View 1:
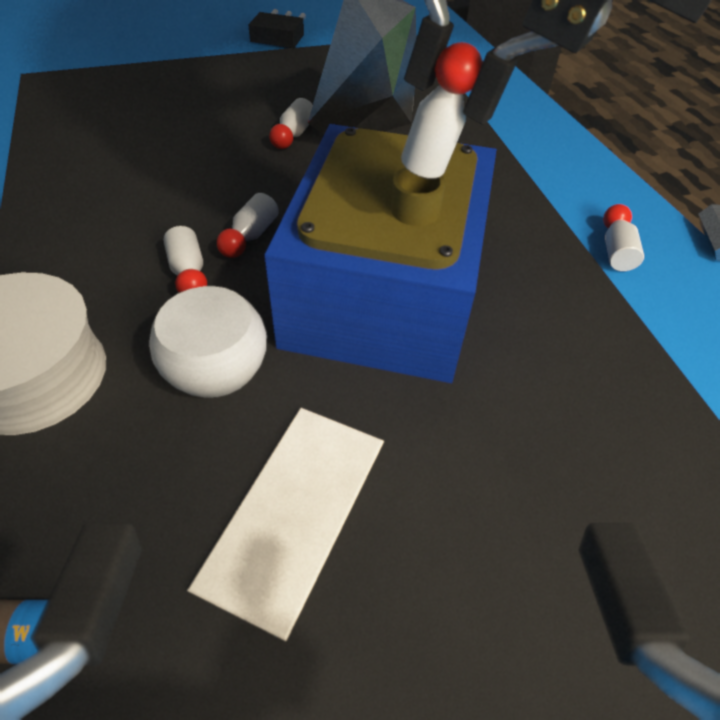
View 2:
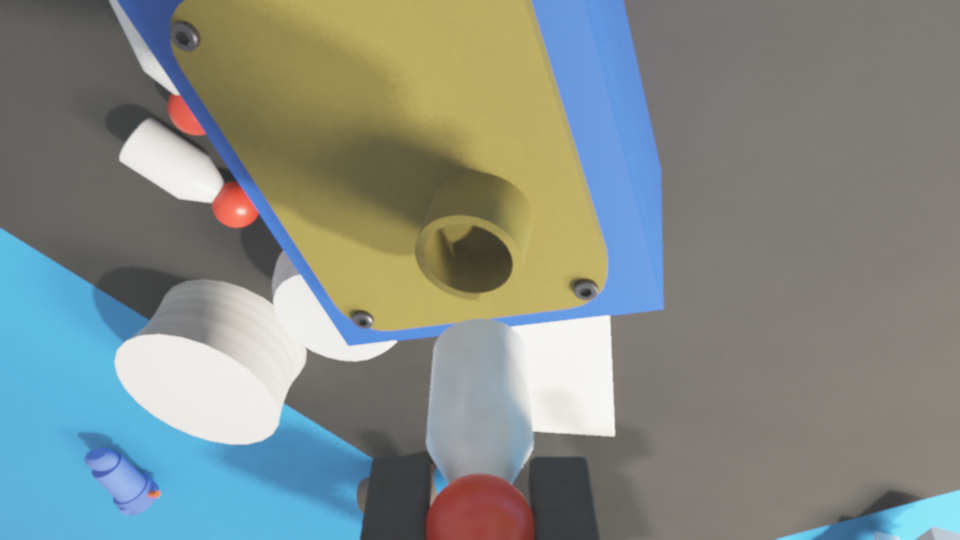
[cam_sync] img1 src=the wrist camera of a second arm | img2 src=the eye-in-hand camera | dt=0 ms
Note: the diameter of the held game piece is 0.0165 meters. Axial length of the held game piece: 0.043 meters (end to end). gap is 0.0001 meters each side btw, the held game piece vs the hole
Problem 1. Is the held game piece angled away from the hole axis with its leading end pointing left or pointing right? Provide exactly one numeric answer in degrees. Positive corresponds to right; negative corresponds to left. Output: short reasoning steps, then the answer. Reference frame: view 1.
Leading end at (422, 164)
30 mm back along its center line: (453, 84)
If it were straight, that would be at (433, 81)
The difference has a component of 20.2 px right
At about 3.13 px/mm, that's 20.2 / 3.13 = 6.5 mm
Its rear end leans asin(6.5 / 30) = 13° that way, so its leading end points left
Final answer: -13

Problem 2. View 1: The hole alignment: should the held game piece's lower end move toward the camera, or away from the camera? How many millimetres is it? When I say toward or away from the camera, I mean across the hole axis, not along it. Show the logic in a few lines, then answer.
View 1: leading end at (422, 164), hole at (419, 180)
View 2: leading end at (480, 352), hole at (468, 260)
Let g be the gap along the axis, d the offset away from view 1's camera, and s the offset to the right in view 1
s ≈ 0.5 mm
In view 1 it looks 5.7 mm out along the axis: 0.83 g + 0.56 d = 5.7
In view 2 it looks 15.1 mm out along the axis: 0.67 g - 0.58 d - 0.46 s = 15.1
Solving: g = 13.9 mm, d = -10.4 mm
Final answer: away, 10.4 mm
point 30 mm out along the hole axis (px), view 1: (428, 106)
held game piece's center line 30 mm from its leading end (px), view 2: (480, 497)
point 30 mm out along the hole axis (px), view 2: (428, 387)
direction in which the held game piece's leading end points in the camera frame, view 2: [0.00, -0.58, 0.82]
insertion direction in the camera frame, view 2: [0.19, -0.65, 0.73]
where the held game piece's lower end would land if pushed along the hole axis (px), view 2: (493, 299)
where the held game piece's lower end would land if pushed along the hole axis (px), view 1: (418, 196)
